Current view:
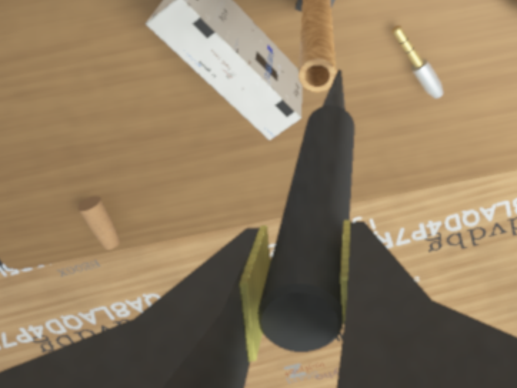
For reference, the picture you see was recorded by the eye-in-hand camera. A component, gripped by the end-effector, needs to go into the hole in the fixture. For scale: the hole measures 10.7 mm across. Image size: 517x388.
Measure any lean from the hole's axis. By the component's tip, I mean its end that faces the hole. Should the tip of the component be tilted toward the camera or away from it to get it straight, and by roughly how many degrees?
Toward the camera, 8°

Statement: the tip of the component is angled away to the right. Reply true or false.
true

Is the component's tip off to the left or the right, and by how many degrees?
The right, 5°

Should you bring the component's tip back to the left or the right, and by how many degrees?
The left, 5°

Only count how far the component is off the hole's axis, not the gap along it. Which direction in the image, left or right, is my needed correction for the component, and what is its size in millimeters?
Left, 9.1 mm

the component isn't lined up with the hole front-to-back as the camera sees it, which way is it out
forward, toward the camera
